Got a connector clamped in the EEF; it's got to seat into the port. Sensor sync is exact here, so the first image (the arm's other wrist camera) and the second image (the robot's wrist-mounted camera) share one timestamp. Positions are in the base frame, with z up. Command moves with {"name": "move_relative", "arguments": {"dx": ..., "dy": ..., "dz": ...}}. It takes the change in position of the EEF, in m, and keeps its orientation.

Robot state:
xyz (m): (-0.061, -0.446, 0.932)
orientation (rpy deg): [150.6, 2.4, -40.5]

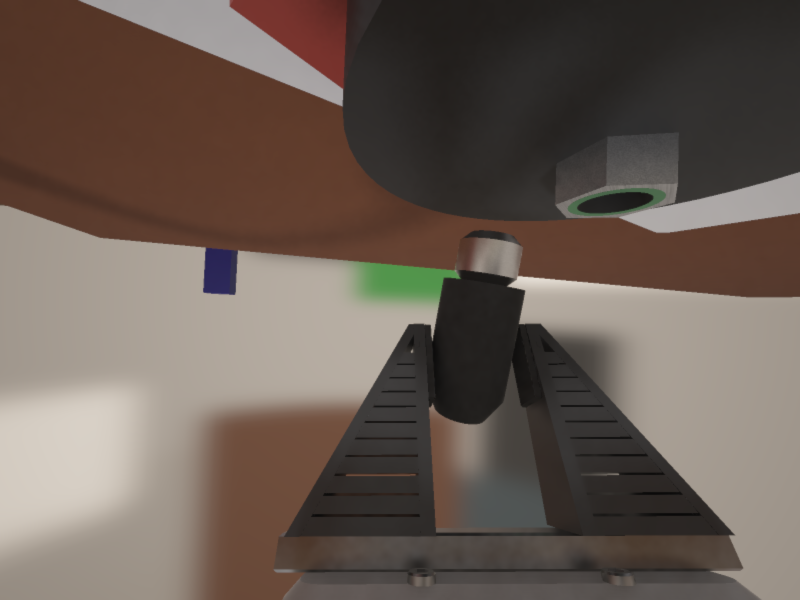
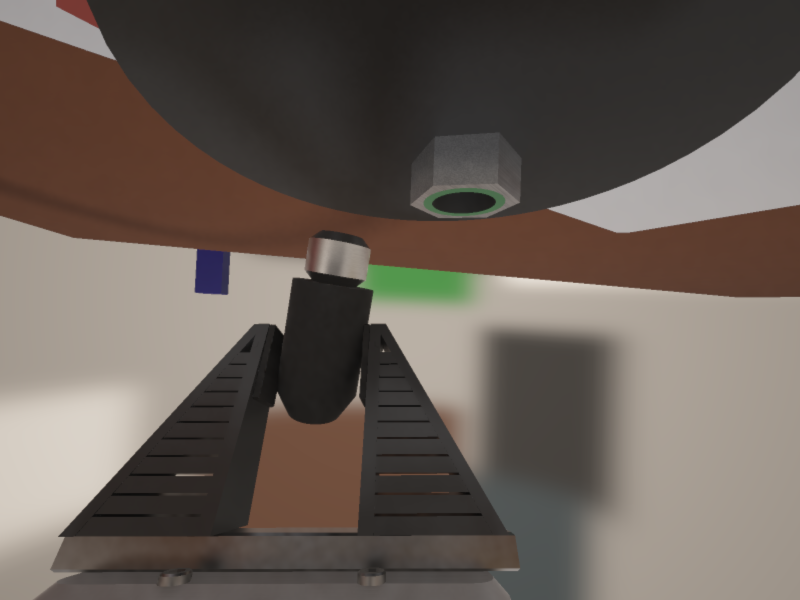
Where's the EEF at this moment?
(-0.061, -0.446, 0.932)
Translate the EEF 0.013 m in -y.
{"name": "move_relative", "arguments": {"dx": 0.000, "dy": -0.013, "dz": 0.000}}
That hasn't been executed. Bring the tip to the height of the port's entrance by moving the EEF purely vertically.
{"name": "move_relative", "arguments": {"dx": 0.000, "dy": 0.000, "dz": -0.010}}
